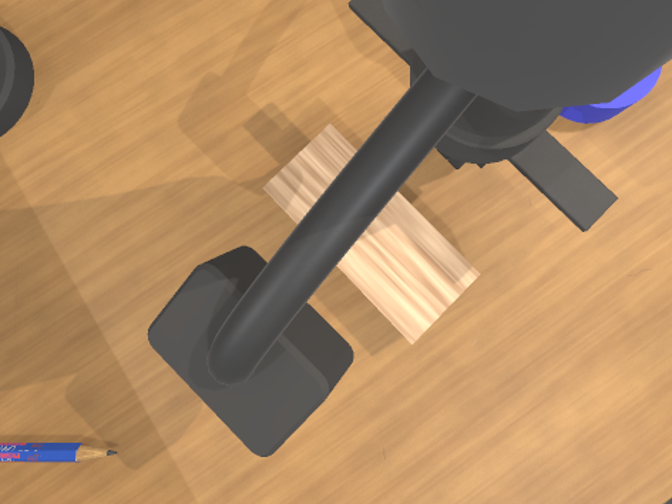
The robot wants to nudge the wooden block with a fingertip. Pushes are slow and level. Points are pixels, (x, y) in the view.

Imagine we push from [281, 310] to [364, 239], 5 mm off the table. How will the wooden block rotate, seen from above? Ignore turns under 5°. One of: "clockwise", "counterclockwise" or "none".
none
